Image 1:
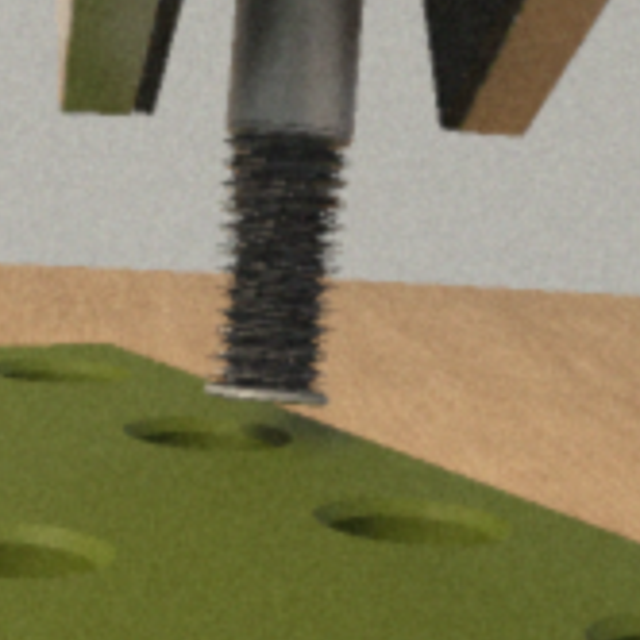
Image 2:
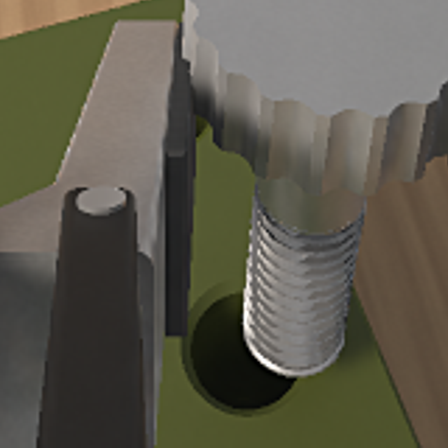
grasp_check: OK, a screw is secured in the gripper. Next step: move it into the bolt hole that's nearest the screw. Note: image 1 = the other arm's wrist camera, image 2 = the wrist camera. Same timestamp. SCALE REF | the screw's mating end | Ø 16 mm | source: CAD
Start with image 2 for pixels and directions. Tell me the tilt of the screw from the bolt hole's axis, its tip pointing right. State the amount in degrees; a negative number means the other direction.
-3
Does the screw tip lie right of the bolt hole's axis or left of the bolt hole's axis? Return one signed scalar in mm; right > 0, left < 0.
6.9
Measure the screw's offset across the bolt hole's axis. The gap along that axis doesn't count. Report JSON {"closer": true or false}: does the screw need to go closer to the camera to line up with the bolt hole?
{"closer": true}
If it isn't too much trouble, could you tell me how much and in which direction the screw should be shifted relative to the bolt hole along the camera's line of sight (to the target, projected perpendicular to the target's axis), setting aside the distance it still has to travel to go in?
0.8 mm toward the camera
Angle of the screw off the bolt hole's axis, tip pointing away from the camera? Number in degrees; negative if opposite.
-7
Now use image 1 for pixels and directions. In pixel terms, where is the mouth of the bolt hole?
(207, 433)
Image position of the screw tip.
(266, 400)
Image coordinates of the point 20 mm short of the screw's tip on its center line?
(281, 234)
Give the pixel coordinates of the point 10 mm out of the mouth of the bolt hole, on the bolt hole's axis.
(212, 351)
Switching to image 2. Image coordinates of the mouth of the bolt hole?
(246, 344)
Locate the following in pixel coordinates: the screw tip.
(293, 328)
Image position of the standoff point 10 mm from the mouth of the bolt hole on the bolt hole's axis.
(247, 310)
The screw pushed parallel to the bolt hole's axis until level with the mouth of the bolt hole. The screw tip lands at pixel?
(292, 342)
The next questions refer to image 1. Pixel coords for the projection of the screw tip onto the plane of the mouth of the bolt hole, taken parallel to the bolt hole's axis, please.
(264, 434)
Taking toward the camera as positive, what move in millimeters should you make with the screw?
1.6 mm
